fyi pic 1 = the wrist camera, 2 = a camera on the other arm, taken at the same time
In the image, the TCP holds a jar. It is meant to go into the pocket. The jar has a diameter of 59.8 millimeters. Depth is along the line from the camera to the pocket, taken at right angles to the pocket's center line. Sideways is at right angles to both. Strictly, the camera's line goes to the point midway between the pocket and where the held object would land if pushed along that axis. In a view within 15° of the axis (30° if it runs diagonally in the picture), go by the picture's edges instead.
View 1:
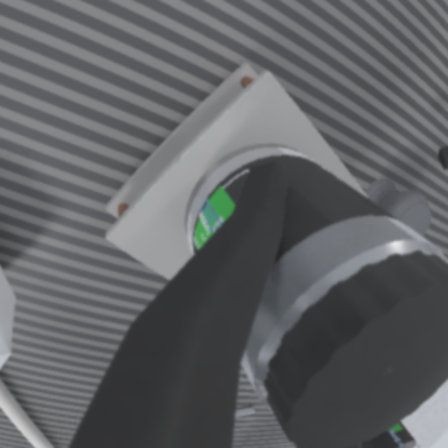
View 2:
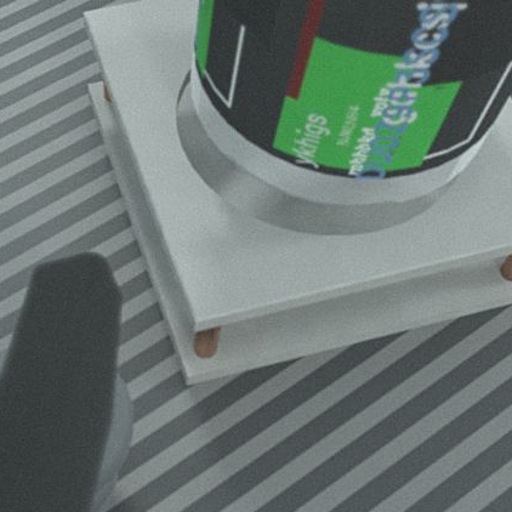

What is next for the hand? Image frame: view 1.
Move the jar 2.1 mm farther from the camera. Then slide it straight in.
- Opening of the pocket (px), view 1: (258, 215)
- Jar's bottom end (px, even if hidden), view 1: (262, 220)
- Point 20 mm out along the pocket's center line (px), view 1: (278, 240)
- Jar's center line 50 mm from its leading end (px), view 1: (327, 297)
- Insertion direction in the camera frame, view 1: [-0.41, -0.43, 0.81]
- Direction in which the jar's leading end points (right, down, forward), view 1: [-0.42, -0.40, 0.81]
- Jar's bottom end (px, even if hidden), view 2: (335, 92)
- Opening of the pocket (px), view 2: (319, 117)
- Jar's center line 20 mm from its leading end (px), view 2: (360, 18)
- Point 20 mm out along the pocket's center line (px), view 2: (338, 46)
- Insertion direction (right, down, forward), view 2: [0.03, 0.51, 0.86]
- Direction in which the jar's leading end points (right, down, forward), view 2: [0.01, 0.49, 0.87]
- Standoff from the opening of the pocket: 7.0 mm
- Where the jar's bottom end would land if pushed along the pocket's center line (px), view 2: (329, 116)
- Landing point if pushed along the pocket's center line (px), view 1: (256, 211)

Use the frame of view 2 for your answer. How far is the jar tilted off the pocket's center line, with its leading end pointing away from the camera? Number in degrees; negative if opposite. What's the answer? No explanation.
1

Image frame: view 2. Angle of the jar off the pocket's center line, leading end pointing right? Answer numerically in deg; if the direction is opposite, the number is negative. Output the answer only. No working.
-1
